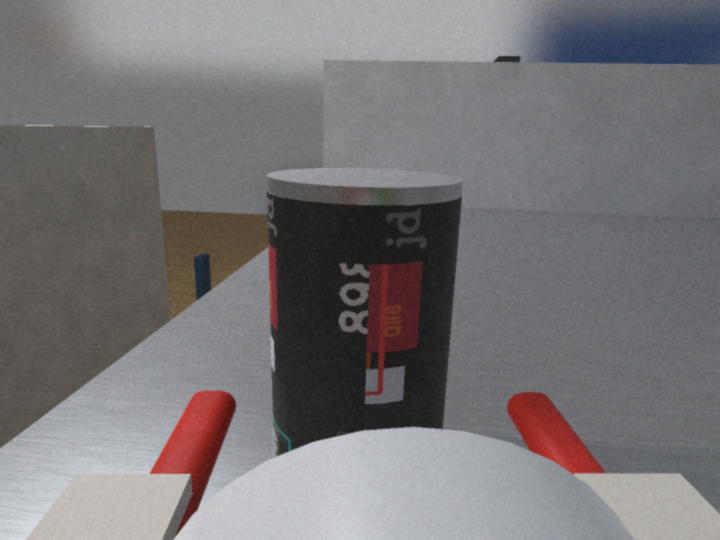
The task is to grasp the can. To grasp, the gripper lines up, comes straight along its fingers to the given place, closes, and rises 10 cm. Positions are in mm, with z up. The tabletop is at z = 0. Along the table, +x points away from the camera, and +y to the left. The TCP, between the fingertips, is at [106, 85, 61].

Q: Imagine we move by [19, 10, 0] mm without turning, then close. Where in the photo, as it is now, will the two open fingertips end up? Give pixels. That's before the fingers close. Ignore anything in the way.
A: [221, 370] and [459, 372]

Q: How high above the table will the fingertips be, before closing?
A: 61 mm

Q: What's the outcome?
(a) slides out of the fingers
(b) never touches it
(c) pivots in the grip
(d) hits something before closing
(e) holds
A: a
